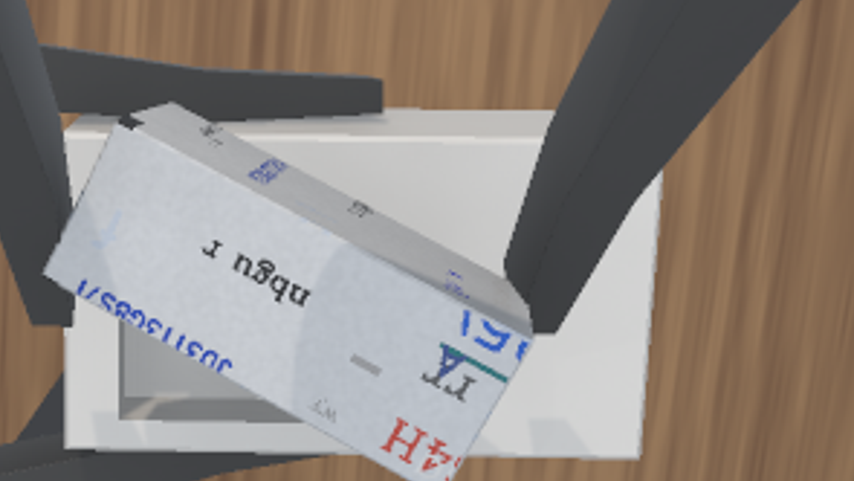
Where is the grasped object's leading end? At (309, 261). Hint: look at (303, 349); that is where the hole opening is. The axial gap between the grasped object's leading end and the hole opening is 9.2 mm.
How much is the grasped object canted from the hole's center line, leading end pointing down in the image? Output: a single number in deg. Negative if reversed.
0.9
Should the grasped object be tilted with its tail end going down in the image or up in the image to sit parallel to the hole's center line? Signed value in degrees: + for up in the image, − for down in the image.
-0.9
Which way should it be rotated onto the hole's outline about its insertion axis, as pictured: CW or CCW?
CCW
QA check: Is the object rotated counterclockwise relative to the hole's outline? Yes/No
No
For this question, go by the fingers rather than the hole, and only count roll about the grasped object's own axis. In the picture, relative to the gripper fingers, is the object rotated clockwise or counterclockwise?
It's rotated clockwise.
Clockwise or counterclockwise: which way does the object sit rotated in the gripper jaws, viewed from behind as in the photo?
Clockwise
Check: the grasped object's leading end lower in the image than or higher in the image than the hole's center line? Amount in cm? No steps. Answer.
higher, 1.24 cm
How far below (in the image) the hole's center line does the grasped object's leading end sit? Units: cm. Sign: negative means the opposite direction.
-1.24
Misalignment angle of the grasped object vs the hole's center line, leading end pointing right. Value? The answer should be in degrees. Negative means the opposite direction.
11.4
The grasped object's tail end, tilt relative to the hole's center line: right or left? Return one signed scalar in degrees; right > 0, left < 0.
-11.4
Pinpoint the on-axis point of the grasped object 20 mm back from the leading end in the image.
(282, 301)
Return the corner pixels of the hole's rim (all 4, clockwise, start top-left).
(118, 271), (494, 276), (486, 426), (118, 420)
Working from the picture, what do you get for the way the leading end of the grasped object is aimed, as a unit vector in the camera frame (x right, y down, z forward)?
[0.22, -0.17, 0.96]
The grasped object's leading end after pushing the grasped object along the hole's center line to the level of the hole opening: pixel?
(303, 245)
